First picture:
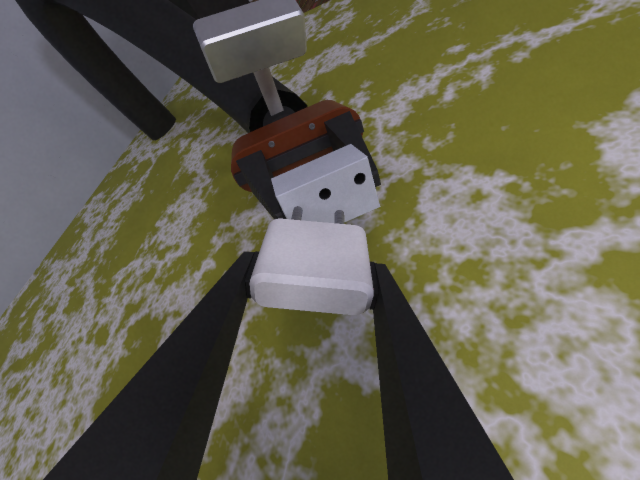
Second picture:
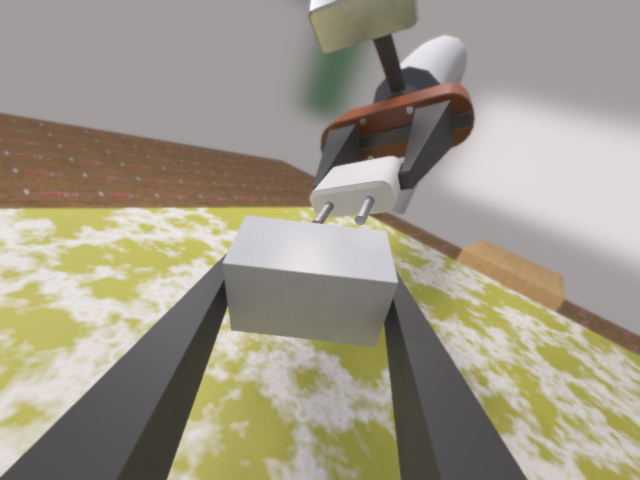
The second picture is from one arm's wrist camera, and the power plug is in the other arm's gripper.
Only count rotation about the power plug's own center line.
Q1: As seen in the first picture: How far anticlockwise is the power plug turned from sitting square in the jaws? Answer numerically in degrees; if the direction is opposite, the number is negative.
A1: 0

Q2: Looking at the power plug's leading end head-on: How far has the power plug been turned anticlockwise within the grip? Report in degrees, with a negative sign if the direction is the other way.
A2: 0

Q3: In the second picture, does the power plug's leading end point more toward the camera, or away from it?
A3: Toward
